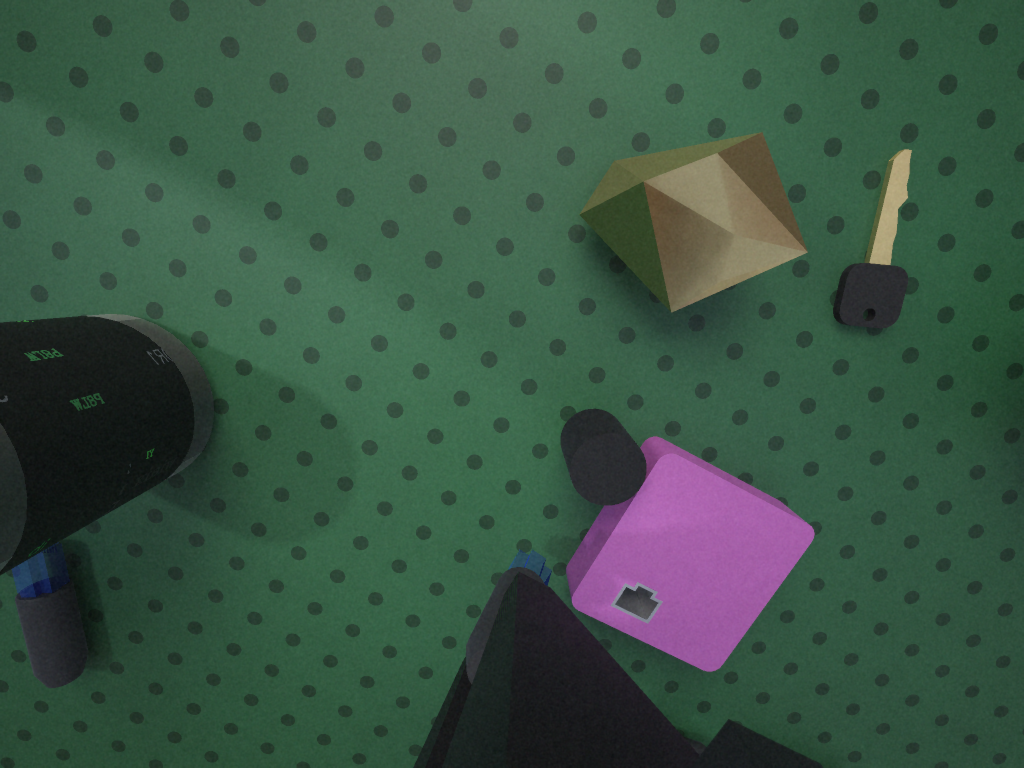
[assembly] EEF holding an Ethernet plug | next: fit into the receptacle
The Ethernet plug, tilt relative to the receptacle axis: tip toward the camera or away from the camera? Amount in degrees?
Away, 11°
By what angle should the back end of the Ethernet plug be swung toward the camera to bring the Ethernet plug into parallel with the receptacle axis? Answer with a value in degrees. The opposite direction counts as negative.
-11
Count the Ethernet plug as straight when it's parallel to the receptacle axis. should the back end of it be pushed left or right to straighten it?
right
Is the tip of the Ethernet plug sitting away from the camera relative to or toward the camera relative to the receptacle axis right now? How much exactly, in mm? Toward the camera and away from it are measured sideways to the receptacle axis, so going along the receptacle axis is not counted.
Toward, 23 mm
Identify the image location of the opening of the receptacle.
x=636, y=603
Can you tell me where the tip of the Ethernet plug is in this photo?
x=530, y=567
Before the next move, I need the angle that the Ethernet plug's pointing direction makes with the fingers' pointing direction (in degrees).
15°
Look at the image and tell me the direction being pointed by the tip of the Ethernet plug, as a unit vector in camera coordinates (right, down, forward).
[0.21, -0.07, 0.98]
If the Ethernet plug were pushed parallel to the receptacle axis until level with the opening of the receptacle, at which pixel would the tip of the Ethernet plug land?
x=530, y=561
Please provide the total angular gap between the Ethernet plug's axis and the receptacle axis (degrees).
15°
